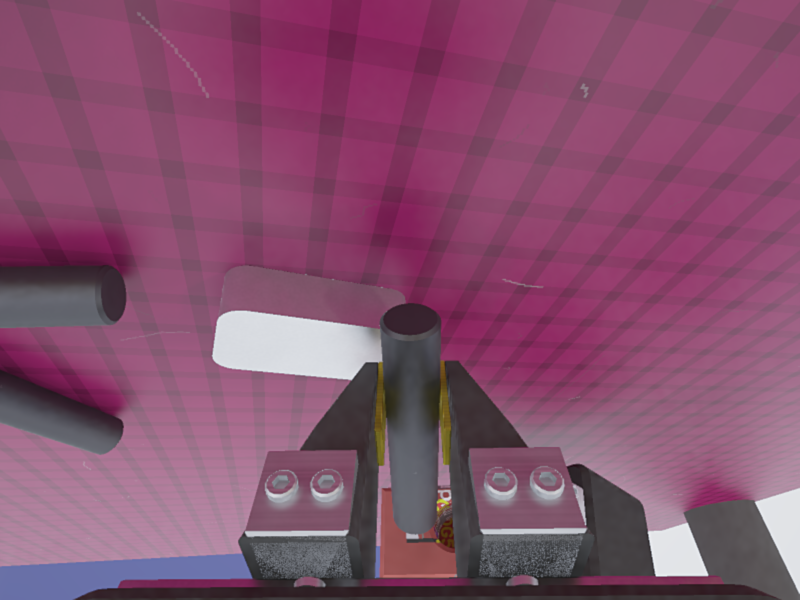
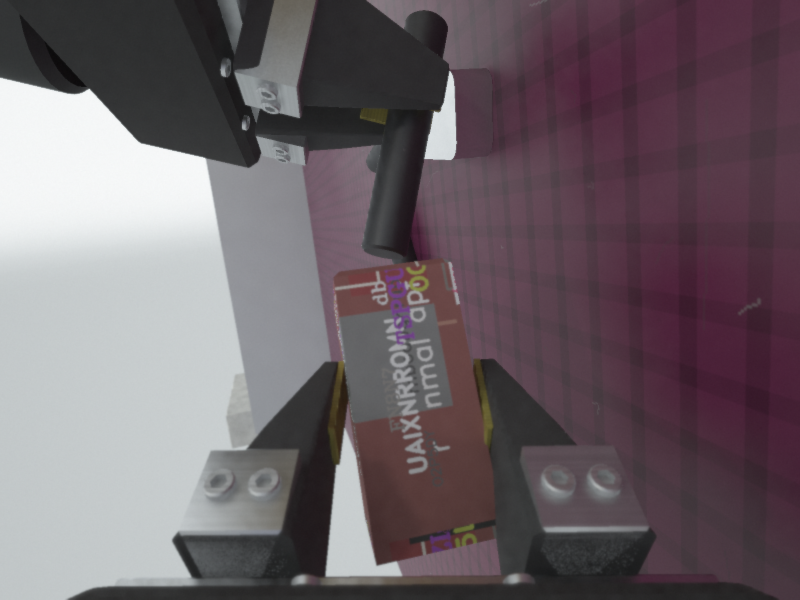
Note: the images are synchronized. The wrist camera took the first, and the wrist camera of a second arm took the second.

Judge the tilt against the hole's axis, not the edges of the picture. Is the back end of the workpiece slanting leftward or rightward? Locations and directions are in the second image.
It slants rightward.
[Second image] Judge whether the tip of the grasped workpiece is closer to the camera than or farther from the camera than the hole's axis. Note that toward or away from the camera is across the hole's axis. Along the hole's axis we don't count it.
Farther
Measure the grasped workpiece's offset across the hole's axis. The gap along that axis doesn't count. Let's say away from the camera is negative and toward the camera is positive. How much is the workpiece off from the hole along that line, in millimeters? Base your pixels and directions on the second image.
-12.3 mm
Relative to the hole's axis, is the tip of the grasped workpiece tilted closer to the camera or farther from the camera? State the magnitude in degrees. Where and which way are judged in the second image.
Farther, 4°
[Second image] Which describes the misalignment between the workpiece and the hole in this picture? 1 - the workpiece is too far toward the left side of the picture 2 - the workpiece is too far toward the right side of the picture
1
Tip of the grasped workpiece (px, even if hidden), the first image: (415, 514)
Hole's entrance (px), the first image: (454, 523)
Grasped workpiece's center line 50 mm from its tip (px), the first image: (412, 410)
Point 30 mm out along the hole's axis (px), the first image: (448, 501)
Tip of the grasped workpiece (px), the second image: (383, 254)
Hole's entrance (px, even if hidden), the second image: (391, 279)
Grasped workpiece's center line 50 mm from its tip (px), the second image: (410, 109)
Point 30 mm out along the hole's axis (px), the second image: (374, 184)
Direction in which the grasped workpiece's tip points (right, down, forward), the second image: [-0.18, 0.98, -0.12]
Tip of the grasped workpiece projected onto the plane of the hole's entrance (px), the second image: (389, 288)
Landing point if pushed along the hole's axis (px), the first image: (419, 522)
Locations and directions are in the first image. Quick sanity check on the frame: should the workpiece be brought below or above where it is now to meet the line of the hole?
Below
